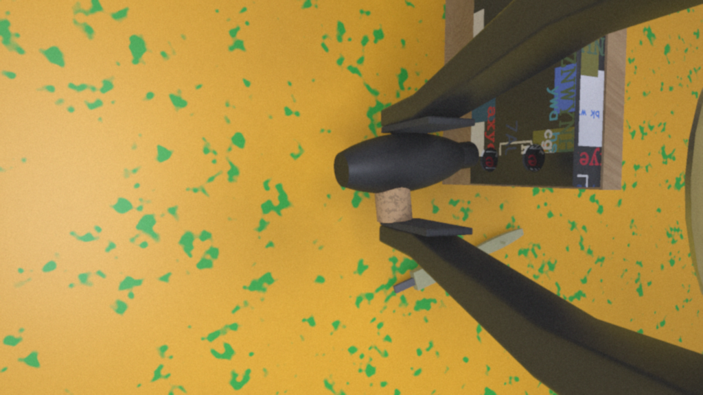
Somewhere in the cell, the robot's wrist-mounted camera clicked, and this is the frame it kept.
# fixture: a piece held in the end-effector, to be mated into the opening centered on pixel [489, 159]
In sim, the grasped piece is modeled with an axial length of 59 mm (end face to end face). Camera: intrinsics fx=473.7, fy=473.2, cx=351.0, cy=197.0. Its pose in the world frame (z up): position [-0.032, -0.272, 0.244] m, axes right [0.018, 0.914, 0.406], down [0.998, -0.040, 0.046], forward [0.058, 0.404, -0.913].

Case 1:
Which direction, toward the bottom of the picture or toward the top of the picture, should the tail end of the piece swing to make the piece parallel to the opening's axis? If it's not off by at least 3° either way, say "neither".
up
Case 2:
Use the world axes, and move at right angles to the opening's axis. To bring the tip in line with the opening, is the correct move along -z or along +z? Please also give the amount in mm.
19.3 mm -z
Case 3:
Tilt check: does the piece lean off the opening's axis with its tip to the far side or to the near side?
far side
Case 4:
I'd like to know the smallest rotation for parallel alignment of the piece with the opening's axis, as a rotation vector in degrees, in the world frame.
[3, 0, -7]
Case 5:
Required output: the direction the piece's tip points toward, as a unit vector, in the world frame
[-0.09, 0.99, -0.06]
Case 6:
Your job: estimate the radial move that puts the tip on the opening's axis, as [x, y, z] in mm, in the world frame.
[0.9, 0.0, -19.3]
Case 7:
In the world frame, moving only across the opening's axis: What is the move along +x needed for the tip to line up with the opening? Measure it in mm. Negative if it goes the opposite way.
0.9
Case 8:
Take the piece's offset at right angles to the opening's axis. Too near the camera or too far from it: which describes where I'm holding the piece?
Too near the camera.
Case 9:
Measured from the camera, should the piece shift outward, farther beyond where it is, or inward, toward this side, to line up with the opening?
Outward
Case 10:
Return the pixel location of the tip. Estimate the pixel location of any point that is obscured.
x=470, y=154
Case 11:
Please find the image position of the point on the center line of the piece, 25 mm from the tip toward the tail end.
x=420, y=160
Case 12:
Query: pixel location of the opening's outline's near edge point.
x=497, y=159
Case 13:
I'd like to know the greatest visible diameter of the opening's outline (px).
24
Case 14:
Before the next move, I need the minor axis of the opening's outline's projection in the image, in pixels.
16
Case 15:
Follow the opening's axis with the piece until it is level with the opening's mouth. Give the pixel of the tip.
x=519, y=156
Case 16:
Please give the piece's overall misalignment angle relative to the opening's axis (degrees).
8
